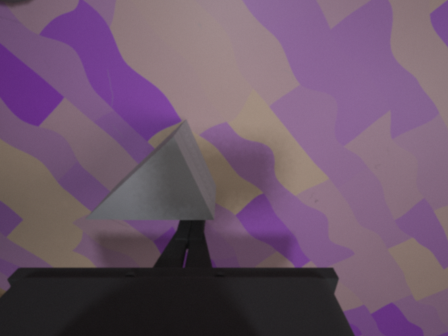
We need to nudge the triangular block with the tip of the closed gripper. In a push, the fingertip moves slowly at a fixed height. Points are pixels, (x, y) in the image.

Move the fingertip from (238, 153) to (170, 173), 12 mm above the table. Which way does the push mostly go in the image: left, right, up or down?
left

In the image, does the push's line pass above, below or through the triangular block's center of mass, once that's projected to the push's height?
Through it

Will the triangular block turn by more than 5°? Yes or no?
No
